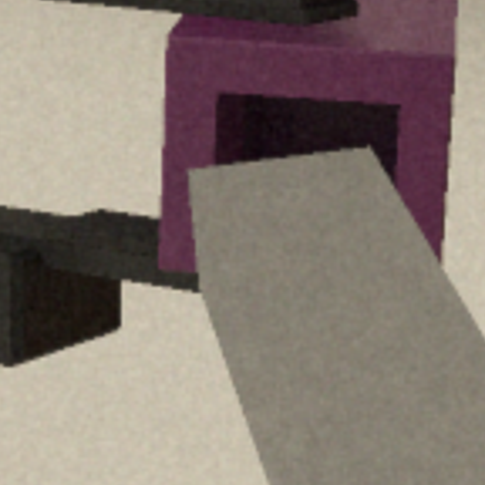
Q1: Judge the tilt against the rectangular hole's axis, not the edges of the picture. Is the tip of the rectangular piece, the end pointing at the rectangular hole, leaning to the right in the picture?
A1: No

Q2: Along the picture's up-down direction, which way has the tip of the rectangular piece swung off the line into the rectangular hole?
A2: Upward

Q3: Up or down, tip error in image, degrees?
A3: Up 8°

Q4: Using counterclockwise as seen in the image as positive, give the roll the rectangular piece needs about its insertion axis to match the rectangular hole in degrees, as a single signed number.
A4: -8

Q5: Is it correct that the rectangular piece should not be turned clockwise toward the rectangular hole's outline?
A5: No

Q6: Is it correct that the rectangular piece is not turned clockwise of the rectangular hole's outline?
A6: Yes

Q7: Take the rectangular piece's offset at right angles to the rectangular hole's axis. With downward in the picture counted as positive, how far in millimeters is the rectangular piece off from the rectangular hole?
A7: -1.7 mm

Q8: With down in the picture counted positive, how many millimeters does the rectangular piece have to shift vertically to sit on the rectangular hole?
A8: 1.7 mm
